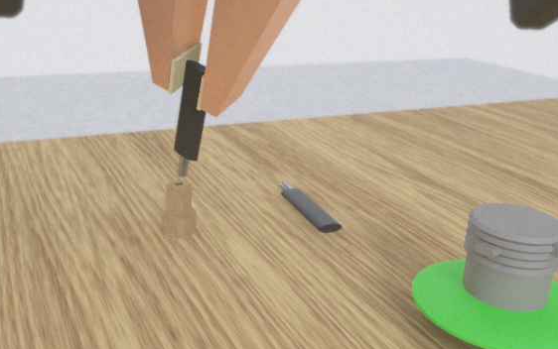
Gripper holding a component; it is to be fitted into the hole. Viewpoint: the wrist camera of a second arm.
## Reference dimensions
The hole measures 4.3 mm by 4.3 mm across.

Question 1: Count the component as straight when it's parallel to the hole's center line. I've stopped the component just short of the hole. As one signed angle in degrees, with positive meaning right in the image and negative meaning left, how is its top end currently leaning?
6.1°
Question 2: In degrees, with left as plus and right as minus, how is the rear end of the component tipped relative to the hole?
-6.1°
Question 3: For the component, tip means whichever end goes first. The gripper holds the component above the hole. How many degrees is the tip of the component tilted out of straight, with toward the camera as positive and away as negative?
-25.0°
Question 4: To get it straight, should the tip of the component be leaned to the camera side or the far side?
Lean it 25.0° to the camera side.
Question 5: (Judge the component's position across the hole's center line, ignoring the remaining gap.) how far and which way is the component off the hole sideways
1.2 mm right
